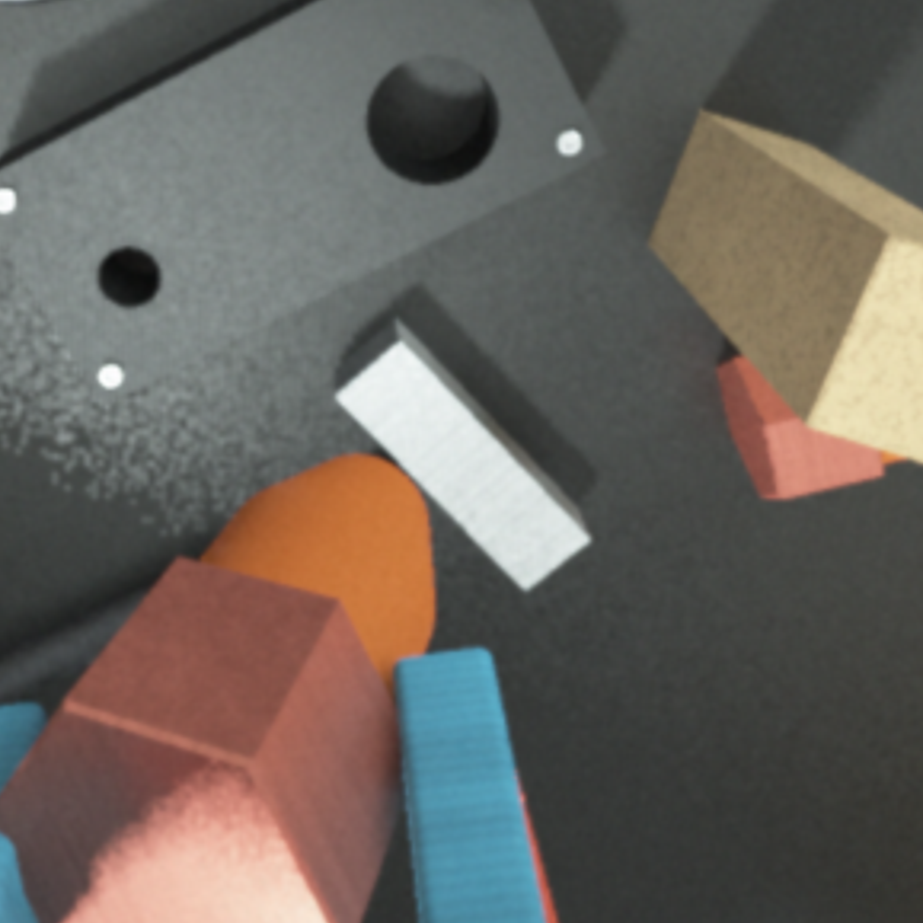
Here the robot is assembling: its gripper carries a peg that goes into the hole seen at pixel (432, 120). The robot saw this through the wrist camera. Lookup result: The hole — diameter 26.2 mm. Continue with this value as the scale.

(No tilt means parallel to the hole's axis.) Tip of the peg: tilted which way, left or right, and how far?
20° to the right

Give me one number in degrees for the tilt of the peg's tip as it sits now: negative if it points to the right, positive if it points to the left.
-20°

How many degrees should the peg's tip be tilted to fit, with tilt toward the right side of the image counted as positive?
-20°

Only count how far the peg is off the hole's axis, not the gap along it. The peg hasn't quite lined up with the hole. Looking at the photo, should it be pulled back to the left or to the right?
It should be pulled back to the right.

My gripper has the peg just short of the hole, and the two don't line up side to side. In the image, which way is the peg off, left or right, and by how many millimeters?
Left, 24 mm

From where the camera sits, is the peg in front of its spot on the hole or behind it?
behind
